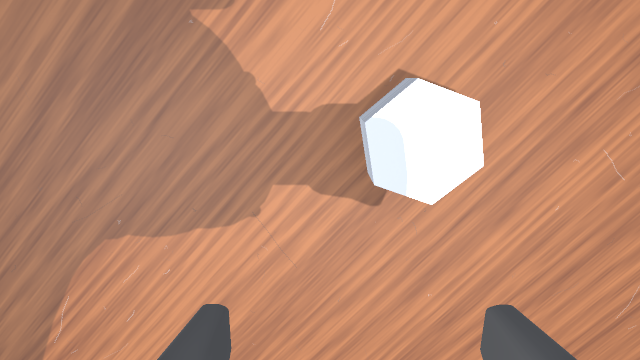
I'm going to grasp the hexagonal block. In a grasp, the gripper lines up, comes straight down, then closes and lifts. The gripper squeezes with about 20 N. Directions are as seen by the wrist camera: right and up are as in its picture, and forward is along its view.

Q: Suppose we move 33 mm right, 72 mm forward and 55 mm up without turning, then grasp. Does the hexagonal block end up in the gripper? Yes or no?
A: Yes

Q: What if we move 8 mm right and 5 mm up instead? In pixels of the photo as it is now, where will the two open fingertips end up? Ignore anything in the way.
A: (260, 311) and (513, 312)

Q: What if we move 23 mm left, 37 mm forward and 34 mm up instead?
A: (190, 188) and (370, 189)

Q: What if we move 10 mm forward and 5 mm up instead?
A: (238, 298) and (467, 299)

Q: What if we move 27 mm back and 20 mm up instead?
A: (192, 278) and (550, 279)

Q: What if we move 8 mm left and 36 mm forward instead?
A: (230, 287) and (413, 288)

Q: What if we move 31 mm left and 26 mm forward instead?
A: (153, 296) and (350, 297)
